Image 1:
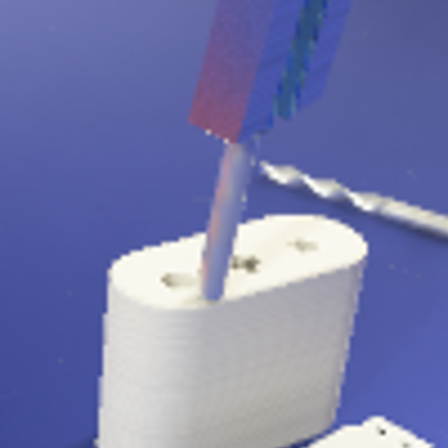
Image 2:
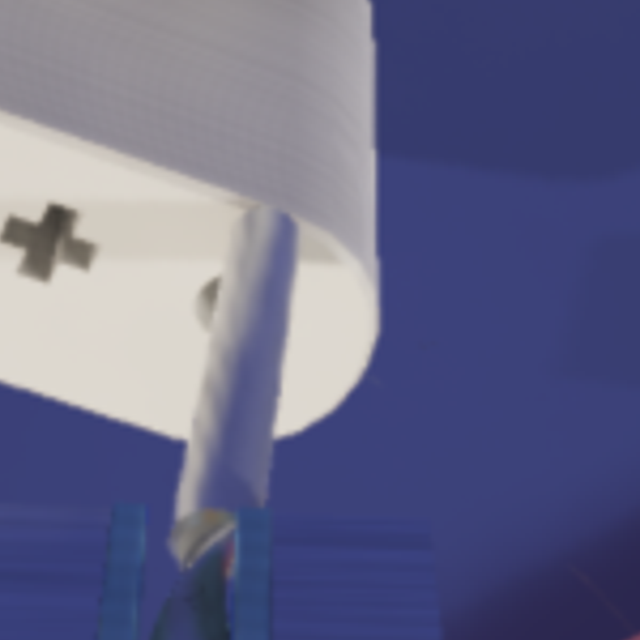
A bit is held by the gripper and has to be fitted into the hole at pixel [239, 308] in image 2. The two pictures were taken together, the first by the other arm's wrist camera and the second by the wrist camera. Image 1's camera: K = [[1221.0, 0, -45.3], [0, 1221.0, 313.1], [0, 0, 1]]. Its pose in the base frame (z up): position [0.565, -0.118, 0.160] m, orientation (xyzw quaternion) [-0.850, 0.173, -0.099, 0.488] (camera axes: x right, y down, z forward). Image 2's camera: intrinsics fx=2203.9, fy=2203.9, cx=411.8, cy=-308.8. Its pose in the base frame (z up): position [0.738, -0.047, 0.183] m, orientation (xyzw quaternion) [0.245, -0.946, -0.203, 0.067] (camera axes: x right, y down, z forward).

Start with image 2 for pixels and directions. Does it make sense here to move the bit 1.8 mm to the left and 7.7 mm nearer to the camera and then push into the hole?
No. That move goes the wrong way. Swing the bit's tail end 4.1° to the right and 3.7° further from the camera, pivoting on its leading end. Shift the bit 1.8 mm to the left and 7.7 mm further from the camera. Then push it straight in.
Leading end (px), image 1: (207, 295)
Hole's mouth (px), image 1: (179, 280)
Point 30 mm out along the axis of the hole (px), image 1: (194, 139)
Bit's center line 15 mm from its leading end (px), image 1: (223, 225)
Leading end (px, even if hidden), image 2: (267, 234)
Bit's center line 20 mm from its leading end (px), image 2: (238, 401)
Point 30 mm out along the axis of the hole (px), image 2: (219, 606)
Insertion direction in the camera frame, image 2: [-0.03, -0.42, 0.91]
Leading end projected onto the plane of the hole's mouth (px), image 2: (267, 231)
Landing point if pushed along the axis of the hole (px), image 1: (207, 297)
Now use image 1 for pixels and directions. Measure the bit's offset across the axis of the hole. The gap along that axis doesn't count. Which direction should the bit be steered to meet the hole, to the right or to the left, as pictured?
It should be steered to the left.
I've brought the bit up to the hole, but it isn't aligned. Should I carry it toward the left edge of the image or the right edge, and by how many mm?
The left edge, 5.8 mm
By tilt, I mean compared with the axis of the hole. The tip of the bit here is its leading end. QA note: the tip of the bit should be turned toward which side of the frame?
Right
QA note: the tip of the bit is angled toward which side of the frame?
Left
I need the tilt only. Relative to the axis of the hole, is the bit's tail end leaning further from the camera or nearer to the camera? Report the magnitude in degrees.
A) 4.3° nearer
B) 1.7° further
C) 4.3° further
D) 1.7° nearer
B
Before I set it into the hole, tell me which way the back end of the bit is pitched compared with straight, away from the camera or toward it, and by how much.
Away from the camera by 1.7°
